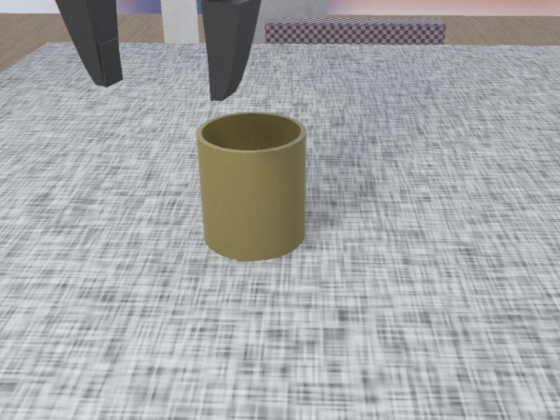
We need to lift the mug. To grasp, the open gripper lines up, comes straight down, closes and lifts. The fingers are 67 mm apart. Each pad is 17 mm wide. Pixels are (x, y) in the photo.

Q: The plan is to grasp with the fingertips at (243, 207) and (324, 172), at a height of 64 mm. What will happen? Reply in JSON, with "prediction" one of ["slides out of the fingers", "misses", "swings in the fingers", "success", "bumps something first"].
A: {"prediction": "misses"}
